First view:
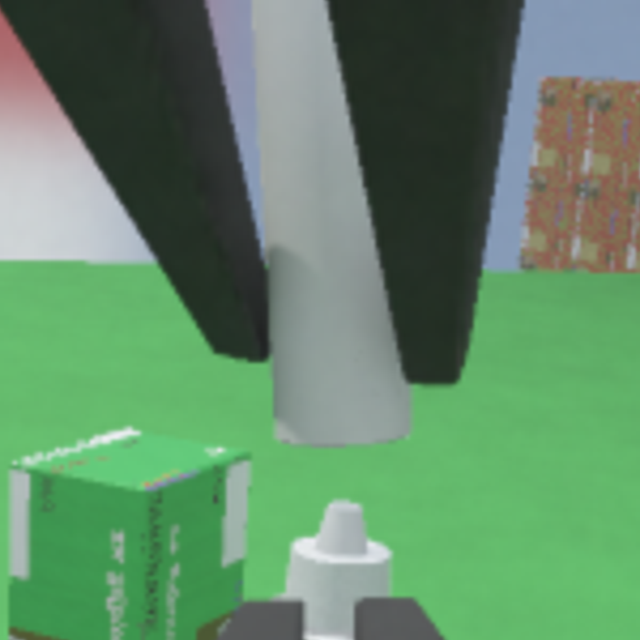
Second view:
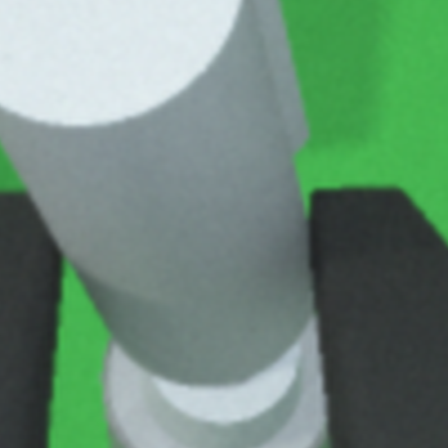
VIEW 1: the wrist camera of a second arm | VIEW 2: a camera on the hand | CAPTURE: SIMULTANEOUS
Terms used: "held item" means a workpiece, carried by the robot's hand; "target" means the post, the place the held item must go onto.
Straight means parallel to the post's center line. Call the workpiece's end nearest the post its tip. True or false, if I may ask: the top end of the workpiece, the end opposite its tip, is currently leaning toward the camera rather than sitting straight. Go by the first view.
False

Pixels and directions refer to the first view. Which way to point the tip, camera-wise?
Away from the camera.

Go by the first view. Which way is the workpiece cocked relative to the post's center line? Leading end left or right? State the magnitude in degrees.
7° right

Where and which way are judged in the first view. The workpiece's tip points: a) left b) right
b

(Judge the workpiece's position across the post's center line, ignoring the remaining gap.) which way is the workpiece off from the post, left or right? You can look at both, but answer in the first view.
left

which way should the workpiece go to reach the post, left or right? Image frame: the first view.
right

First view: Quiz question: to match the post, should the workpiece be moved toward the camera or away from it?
Toward it
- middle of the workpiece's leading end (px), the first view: [343, 435]
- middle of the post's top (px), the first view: [344, 505]
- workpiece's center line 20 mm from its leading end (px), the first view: [336, 263]
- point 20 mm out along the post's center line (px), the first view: [358, 339]
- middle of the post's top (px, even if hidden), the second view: [223, 328]
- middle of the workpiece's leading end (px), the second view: [208, 280]
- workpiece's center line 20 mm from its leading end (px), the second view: [170, 186]
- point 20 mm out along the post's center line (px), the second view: [227, 245]
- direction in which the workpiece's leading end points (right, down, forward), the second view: [0.11, 0.30, 0.95]
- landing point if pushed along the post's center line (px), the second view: [207, 312]
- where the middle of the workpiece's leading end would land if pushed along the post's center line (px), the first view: [338, 502]
